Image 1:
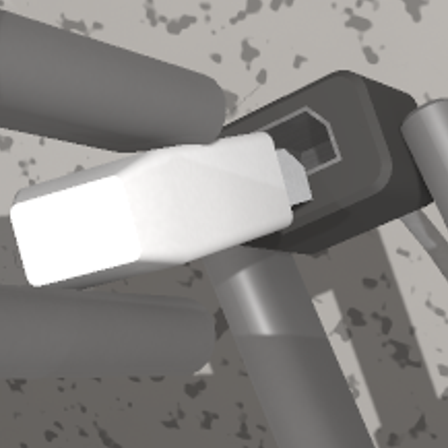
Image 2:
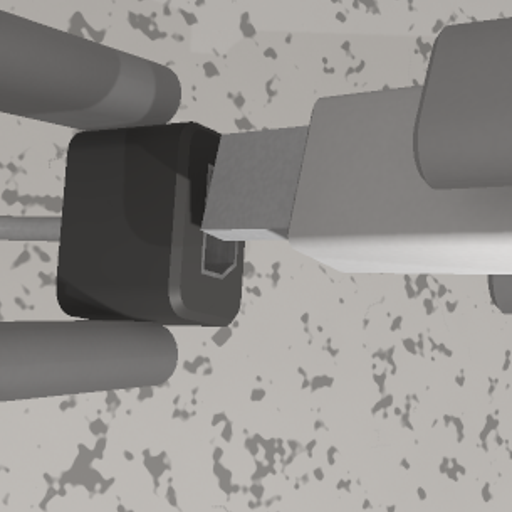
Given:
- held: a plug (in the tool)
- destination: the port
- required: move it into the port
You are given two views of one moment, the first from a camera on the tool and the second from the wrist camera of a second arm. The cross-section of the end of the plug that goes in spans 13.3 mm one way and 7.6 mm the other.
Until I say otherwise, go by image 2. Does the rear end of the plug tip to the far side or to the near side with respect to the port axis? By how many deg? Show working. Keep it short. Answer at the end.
If it were straight, the plug would be seen about 60° from end-on
It's seen about 47° from end-on
Its rear end leans 60 - 47 = 13° to the near side, so its tip points to the far side
So: 13° to the near side
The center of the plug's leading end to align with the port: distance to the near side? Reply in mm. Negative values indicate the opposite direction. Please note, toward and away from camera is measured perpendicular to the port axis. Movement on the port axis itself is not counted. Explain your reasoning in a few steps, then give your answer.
Image 2: tip at [228, 191], port at [221, 224]
Image 1: tip at [261, 183], port at [285, 150]
Let g be the gap along the axis, d the offset away from image 2's camera, and s the offset downward in image 2
s ≈ -4.4 mm
In image 2 it looks 1.1 mm out along the axis: 0.86 g + 0.51 d + 0.01 s = 1.1
In image 1 it looks 5.2 mm across the axis (down is positive): -0.66 d - 0.75 s = 5.2
Solving: g = 3.0 mm, d = -2.9 mm
So: -2.9
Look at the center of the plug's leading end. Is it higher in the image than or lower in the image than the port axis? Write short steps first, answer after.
Tip at [228, 191], port at [221, 224]
Gap along the axis ≈ 3.0 mm
Pushed straight in, it lands at [209, 192]
Its miss has a component of 32.4 px toward the top of the picture
Scale that way ≈ 7.37 px/mm
Offset = 32.4 / 7.37 = 4.4 mm
So: Higher
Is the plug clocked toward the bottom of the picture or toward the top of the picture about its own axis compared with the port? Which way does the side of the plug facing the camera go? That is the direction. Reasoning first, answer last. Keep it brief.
Across its tip, its midline runs from [218, 239] to [238, 144]
Matched to the port, that would run from [223, 240] to [234, 142]
So it's rolled about 8° toward the top of the picture
So: Up
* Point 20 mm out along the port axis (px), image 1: [214, 132]
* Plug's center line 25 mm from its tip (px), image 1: [191, 202]
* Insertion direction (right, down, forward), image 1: [0.55, 0.06, 0.83]
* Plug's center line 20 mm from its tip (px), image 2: [349, 184]
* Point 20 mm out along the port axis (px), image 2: [357, 219]
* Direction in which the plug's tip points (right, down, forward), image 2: [-0.66, -0.01, 0.75]
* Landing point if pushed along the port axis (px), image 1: [271, 186]
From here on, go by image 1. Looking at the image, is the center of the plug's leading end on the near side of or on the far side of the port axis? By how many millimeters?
0.9 mm to the far side
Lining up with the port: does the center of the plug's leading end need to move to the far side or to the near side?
Near side
